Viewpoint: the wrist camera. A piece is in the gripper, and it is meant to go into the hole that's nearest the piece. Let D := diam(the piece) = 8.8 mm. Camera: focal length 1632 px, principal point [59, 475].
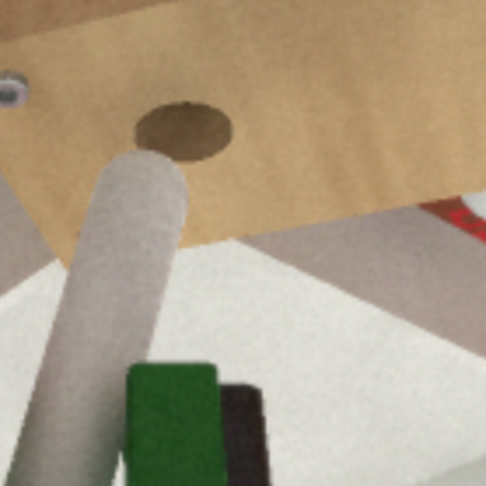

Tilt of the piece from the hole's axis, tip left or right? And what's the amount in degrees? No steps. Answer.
right, 15°
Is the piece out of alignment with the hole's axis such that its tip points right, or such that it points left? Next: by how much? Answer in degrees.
right, 15°
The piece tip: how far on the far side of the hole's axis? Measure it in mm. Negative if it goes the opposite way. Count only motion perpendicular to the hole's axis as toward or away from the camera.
-1
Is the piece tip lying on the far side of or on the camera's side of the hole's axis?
camera's side
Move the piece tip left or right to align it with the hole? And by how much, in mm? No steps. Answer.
right, 3 mm
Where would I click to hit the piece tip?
[151, 160]
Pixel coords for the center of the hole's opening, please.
[183, 133]
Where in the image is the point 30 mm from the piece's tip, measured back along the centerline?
[70, 442]
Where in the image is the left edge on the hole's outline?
[133, 136]
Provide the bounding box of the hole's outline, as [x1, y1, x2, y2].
[133, 102, 233, 163]
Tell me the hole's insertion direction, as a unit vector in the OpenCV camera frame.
[0.00, -0.91, 0.42]
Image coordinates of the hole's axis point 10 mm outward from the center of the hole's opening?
[186, 223]
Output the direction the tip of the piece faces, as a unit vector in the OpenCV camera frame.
[0.25, -0.88, 0.41]
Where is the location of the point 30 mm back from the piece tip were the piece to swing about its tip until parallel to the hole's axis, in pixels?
[160, 452]
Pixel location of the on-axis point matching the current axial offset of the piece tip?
[184, 166]
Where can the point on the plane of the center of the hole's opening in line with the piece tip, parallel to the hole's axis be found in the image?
[150, 127]
